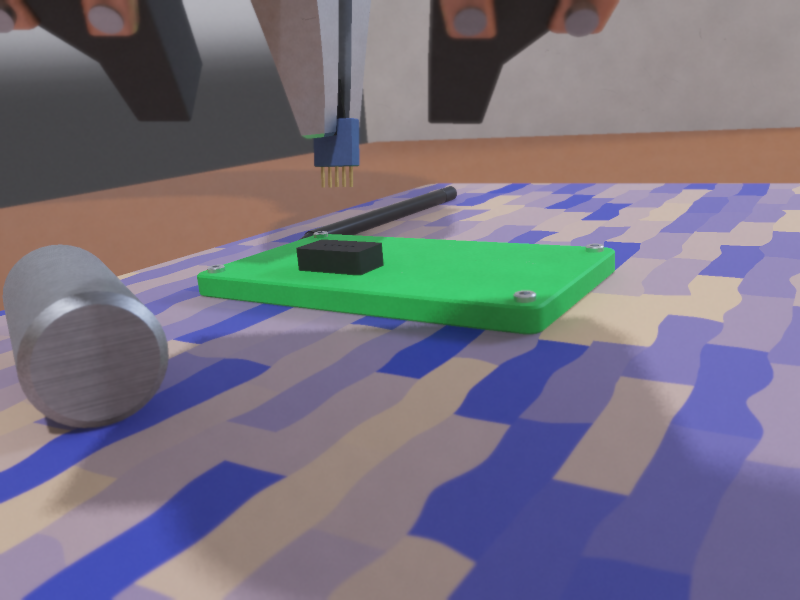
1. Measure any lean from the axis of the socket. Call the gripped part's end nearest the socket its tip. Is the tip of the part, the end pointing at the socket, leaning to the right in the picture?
No
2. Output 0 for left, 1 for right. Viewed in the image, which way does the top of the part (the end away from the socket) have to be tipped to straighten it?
0
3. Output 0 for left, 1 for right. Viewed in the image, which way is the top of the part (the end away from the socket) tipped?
1
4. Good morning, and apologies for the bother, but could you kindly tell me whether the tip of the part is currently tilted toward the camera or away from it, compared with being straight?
Toward
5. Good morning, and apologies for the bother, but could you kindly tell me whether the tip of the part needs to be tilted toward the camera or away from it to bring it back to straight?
Away
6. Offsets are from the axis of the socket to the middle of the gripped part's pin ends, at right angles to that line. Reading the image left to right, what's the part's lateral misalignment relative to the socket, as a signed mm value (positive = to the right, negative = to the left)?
+1.2 mm
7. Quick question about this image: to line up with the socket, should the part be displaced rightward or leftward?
It should be displaced leftward.
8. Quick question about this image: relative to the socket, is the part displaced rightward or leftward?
It's displaced rightward.
